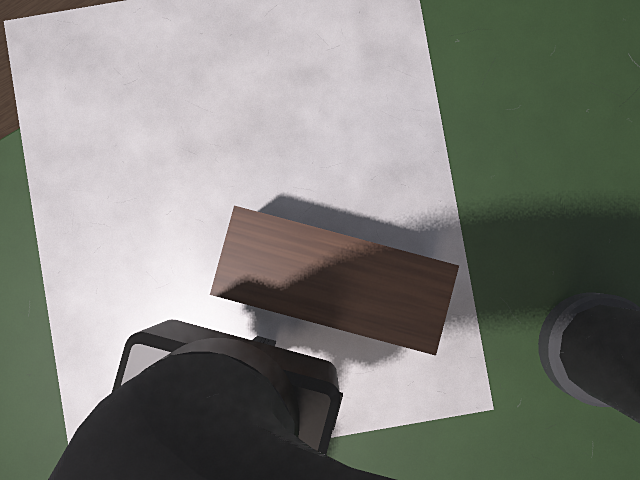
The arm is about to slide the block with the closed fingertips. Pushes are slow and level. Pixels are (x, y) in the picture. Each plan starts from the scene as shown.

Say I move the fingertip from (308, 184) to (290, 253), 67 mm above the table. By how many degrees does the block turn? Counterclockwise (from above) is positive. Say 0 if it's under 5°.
17

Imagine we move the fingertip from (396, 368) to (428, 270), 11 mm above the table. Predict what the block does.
It slides, and turns counterclockwise by about 35° (seen from above).

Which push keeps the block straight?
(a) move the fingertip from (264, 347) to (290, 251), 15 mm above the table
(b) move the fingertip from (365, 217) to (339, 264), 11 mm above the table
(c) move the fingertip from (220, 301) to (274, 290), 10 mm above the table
(b)

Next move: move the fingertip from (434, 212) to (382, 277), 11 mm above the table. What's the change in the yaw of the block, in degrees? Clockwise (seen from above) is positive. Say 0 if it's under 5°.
14

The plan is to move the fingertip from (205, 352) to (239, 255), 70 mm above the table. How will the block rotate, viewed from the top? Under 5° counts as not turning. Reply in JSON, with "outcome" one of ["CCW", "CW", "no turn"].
{"outcome": "CW"}

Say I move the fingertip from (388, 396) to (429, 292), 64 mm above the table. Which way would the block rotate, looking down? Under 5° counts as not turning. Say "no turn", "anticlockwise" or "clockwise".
anticlockwise

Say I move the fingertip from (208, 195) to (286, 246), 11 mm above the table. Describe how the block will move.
It slides along with almost no turn.

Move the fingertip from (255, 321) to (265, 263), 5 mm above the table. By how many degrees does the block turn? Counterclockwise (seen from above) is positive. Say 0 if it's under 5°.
-22

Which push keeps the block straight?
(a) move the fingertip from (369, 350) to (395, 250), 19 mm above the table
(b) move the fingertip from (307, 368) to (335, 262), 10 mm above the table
(b)
